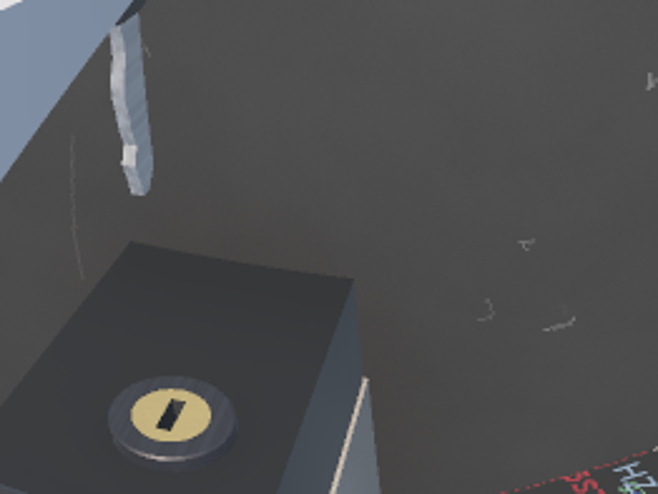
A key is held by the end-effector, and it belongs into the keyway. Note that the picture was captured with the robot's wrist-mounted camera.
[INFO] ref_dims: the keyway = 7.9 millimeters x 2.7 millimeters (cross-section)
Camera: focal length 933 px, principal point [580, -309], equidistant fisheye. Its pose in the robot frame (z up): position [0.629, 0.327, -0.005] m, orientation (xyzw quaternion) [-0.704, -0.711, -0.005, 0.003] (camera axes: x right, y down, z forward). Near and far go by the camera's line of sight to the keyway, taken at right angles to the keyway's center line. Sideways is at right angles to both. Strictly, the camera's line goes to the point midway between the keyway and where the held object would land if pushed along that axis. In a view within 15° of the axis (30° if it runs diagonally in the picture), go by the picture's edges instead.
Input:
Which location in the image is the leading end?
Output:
[140, 191]
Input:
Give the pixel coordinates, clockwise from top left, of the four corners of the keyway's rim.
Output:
[171, 398], [186, 402], [170, 431], [155, 427]
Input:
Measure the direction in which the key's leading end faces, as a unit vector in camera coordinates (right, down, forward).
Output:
[-0.03, 1.00, -0.01]
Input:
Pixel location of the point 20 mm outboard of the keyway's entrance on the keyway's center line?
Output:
[150, 326]
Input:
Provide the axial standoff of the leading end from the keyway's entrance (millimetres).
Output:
43.9
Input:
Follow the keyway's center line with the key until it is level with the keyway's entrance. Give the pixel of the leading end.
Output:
[181, 405]
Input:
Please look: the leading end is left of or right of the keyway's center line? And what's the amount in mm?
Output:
2.1 mm right
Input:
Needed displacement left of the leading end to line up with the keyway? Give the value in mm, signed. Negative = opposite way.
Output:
2.1
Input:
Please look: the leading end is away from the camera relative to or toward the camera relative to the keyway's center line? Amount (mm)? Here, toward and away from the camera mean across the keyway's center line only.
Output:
2.0 mm away
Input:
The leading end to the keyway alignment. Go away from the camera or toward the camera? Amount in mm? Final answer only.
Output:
2.0 mm toward
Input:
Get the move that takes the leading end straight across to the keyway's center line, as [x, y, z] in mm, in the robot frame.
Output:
[0.0, -0.9, 2.7]
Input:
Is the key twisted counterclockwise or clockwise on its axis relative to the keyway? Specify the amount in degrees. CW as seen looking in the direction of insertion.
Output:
2 degrees counterclockwise
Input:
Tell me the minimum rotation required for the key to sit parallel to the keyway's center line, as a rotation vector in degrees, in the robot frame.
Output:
[0, 1, 0]
